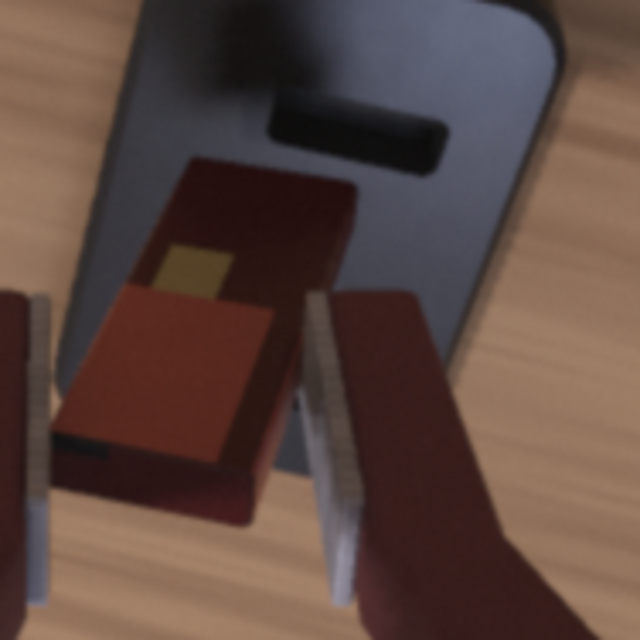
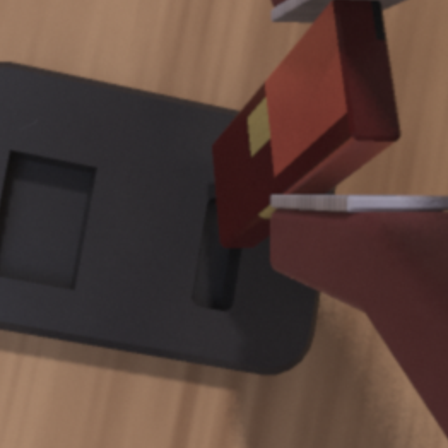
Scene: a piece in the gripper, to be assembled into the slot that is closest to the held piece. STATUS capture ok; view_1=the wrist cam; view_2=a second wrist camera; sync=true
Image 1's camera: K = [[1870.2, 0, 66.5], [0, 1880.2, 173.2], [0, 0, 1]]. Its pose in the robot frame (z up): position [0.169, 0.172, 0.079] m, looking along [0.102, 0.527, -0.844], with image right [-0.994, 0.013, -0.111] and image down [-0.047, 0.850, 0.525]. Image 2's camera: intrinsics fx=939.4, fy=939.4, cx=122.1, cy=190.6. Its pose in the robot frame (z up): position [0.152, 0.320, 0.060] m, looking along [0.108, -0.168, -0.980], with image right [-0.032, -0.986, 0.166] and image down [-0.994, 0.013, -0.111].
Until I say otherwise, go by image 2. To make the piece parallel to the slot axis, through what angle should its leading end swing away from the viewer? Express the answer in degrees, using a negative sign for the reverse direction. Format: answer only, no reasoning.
5
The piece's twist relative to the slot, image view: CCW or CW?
CCW
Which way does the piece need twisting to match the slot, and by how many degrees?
Clockwise, 11°
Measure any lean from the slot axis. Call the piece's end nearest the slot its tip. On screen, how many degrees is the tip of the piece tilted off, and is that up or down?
10°, down
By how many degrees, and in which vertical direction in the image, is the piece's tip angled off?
10° down
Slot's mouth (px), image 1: [357, 132]
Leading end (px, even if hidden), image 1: [272, 191]
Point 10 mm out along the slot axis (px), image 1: [359, 181]
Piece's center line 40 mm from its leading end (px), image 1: [175, 414]
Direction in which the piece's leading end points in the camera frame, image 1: [0.30, -0.47, 0.83]
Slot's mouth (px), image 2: [219, 253]
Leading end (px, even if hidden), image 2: [233, 194]
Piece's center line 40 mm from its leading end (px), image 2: [333, 98]
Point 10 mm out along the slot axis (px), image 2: [236, 251]
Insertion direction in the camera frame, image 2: [-0.17, 0.11, 0.98]
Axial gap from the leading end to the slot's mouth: 11.8 mm
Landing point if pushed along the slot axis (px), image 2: [214, 202]
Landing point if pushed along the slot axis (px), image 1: [274, 133]
